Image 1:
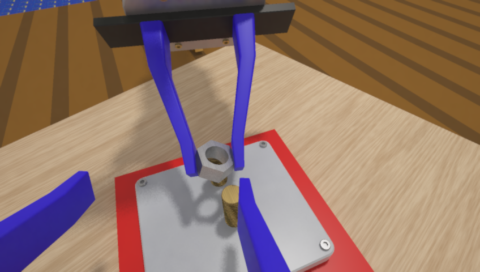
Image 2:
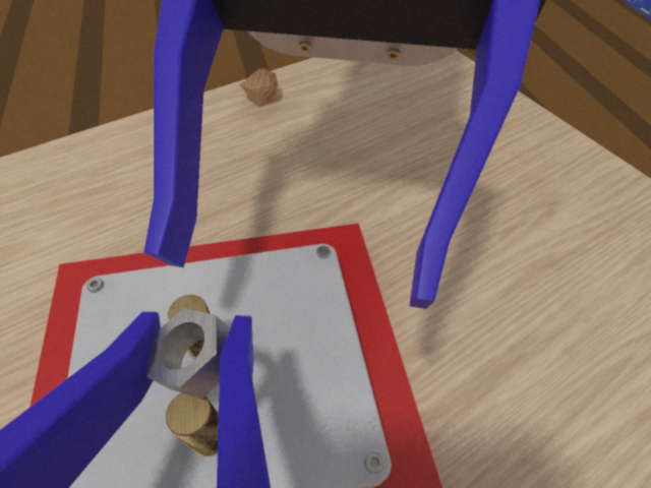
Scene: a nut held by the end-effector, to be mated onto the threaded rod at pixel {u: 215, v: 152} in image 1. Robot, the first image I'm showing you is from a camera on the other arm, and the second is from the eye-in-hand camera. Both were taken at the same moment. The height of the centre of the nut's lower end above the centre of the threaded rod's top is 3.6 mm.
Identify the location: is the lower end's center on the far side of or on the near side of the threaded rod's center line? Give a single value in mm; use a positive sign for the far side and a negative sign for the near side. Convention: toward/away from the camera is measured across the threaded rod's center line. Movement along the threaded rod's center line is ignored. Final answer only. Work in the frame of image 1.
-12.8

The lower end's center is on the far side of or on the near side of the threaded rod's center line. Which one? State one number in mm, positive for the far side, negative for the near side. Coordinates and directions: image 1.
-12.8

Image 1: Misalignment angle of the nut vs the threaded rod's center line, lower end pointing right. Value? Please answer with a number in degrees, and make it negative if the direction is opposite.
-19

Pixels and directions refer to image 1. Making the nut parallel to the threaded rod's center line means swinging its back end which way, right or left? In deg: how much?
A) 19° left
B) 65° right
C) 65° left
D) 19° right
A
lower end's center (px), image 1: (212, 166)
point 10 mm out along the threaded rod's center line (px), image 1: (213, 141)
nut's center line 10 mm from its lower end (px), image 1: (216, 155)
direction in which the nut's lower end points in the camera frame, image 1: [-0.30, 0.69, 0.66]
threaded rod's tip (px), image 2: (187, 412)
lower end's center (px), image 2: (202, 359)
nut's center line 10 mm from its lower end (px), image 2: (182, 345)
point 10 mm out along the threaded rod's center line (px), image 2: (178, 400)
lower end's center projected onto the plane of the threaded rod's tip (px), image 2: (205, 364)
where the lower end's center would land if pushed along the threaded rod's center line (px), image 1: (213, 170)

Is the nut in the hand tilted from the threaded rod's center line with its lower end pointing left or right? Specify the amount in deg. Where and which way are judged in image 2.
19° right
